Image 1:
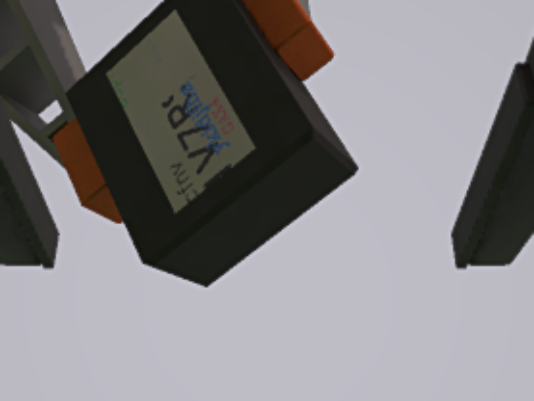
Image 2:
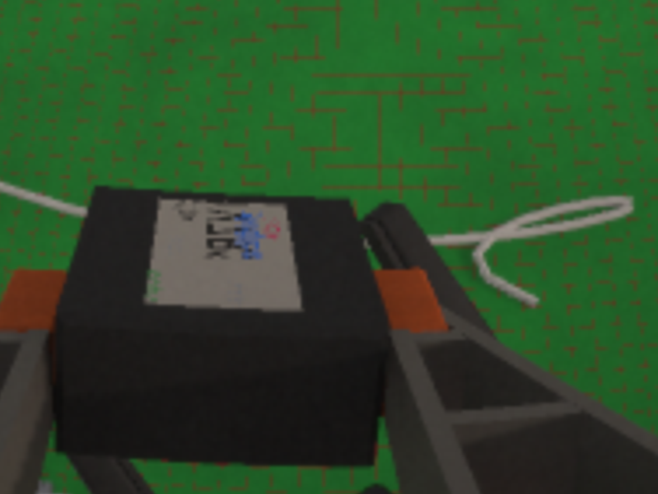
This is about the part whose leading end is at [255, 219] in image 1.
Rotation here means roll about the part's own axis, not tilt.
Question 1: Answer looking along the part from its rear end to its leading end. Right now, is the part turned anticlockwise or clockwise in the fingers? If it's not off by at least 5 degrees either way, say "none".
none
